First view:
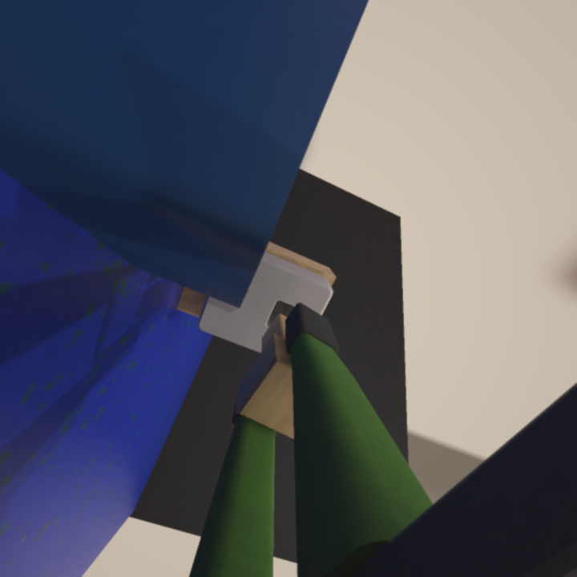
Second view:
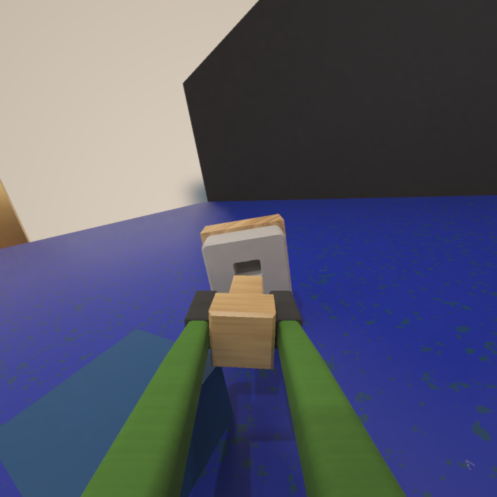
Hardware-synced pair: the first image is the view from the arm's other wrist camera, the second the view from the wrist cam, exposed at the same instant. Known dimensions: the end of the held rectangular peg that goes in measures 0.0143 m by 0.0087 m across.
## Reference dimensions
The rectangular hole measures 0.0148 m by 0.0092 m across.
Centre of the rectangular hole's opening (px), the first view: [280, 316]
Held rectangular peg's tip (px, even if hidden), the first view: [278, 330]
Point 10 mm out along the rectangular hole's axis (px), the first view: [279, 326]
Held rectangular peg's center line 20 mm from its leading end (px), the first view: [281, 354]
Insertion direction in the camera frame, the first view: [0.00, -0.31, 0.95]
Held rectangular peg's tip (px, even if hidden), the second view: [248, 283]
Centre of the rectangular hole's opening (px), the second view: [247, 269]
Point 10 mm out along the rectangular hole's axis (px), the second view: [248, 277]
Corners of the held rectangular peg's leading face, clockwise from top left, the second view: [235, 276], [260, 277], [260, 289], [235, 288]
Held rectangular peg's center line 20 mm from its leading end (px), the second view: [245, 303]
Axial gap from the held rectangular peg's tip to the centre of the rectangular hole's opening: 15.0 mm
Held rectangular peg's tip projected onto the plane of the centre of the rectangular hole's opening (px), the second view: [247, 270]
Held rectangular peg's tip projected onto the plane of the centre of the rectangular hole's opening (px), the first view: [278, 315]

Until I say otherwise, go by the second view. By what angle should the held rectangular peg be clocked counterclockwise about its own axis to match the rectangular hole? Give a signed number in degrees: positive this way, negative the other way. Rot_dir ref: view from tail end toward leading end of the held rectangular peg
10

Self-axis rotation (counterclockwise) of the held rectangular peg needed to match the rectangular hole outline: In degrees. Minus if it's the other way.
10

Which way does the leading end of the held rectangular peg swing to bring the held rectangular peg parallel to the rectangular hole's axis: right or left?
Left

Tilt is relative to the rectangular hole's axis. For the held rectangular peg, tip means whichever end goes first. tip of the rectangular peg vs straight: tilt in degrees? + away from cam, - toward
+3°

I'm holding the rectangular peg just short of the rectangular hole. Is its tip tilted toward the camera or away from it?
Away from the camera.

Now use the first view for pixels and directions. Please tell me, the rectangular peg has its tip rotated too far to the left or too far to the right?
Too far to the left.

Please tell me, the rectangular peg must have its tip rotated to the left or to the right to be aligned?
To the right.
